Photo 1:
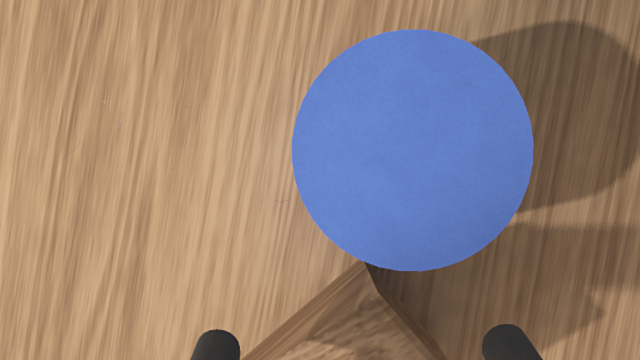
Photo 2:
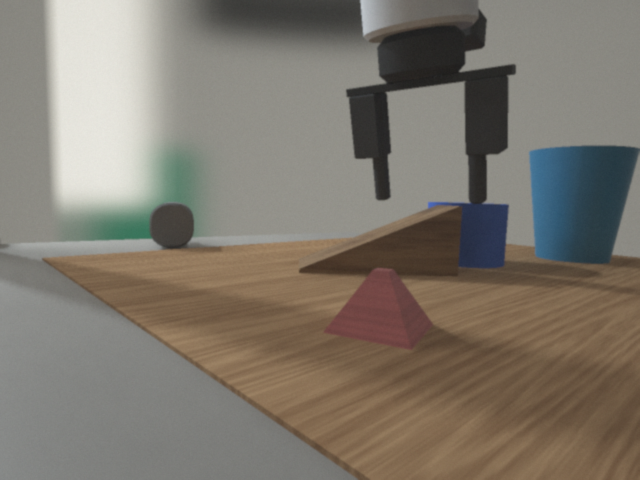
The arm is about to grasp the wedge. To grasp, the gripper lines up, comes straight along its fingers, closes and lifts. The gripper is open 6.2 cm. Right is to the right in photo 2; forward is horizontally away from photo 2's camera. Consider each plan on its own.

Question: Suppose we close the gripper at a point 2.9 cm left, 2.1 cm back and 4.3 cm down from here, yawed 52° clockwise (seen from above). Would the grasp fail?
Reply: No

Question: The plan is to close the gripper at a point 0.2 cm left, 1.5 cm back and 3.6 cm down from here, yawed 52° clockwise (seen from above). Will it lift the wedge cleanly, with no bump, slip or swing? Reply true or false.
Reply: true

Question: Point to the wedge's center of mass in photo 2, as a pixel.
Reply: (395, 247)

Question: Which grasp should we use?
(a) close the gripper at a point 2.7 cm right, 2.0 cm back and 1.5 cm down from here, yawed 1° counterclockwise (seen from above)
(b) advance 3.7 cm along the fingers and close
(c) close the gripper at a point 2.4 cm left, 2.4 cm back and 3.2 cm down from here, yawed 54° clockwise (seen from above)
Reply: (c)

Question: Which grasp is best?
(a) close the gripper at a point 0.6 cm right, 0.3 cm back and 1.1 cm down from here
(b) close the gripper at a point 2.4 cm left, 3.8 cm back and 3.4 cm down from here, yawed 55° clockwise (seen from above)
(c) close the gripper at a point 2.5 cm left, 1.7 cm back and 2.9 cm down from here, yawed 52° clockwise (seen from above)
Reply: (c)

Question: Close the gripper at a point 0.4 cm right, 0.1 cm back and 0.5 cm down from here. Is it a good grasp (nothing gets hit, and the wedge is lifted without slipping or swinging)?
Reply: No

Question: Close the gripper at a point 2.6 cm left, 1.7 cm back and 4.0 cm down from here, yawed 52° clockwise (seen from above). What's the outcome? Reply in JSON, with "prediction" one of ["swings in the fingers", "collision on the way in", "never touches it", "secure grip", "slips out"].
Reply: {"prediction": "secure grip"}

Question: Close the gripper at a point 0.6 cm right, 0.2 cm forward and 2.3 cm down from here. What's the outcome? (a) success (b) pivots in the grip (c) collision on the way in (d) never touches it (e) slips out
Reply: e
